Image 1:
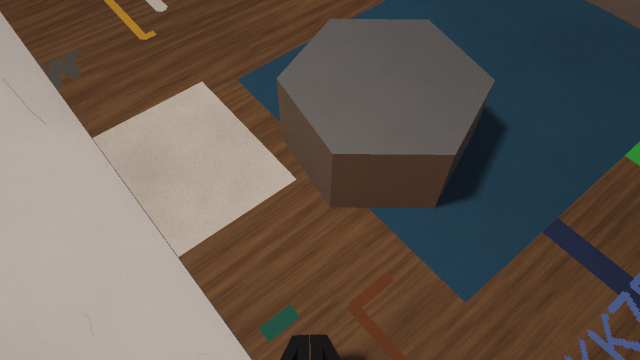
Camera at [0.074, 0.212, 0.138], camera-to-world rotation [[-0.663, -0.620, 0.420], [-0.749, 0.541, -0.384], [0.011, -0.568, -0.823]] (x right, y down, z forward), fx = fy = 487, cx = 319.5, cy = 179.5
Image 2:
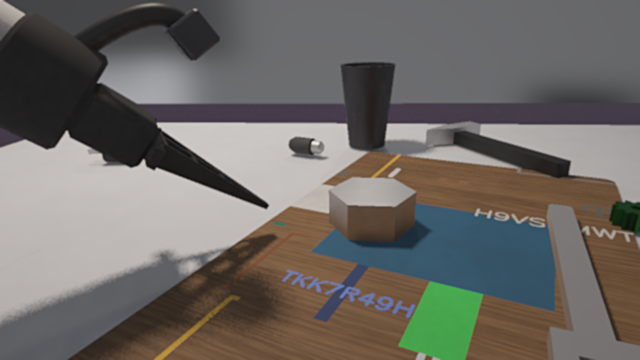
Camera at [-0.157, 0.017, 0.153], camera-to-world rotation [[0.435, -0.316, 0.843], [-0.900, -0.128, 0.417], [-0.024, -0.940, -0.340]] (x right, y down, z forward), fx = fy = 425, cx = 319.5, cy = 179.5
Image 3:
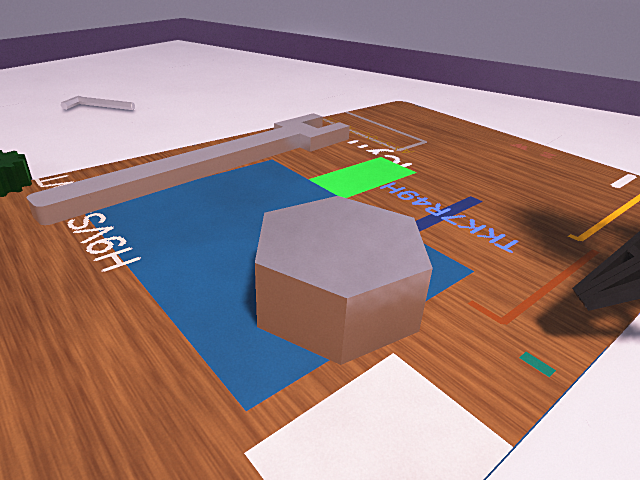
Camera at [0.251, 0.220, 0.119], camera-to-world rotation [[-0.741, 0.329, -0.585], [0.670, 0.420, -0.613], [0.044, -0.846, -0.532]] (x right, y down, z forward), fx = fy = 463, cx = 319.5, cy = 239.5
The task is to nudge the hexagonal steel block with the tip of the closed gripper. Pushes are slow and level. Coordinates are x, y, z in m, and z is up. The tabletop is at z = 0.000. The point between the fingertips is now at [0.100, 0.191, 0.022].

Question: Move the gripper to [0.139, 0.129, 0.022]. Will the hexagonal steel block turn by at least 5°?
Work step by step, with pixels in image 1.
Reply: The push goes from [309, 342] to [377, 117].
In image 1, it goes mostly up.
The center of mass is at [380, 110]. Projected to the push's height, it's at [383, 94].
The push's line passes through the center of mass.
Pushing up, through the center of mass, slides it with almost no turn.
Answer: No

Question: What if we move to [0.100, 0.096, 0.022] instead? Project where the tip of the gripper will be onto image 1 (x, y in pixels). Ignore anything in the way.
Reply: [541, 137]

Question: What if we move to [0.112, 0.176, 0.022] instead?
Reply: [322, 267]

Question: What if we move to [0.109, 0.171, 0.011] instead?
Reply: [341, 281]

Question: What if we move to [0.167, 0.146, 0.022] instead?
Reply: [279, 96]
